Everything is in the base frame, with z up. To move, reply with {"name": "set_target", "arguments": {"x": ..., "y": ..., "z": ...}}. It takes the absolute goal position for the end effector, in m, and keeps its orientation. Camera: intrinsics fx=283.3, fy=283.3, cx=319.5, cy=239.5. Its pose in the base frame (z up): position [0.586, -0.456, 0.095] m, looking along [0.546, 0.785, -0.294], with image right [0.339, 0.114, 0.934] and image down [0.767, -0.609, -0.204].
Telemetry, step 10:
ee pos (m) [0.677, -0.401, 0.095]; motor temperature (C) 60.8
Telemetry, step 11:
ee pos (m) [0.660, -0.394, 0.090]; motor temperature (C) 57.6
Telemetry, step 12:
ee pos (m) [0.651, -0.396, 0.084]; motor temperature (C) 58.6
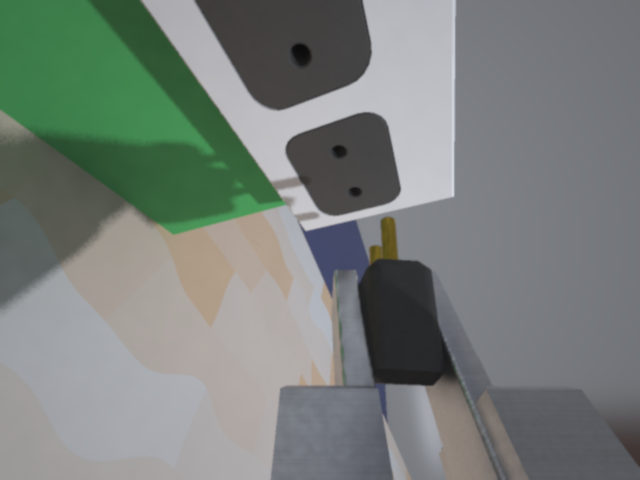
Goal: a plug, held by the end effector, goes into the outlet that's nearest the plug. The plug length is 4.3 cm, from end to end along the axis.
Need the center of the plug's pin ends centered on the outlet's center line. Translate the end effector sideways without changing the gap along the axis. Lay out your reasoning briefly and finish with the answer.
Now at [0.651, -0.396, 0.084]
Move by [-0.011, -0.004, -0.007]
x: 0.651 - 0.011 = 0.640
y: -0.396 - 0.004 = -0.400
z: 0.084 - 0.007 = 0.077
Answer: {"name": "set_target", "arguments": {"x": 0.640, "y": -0.400, "z": 0.077}}
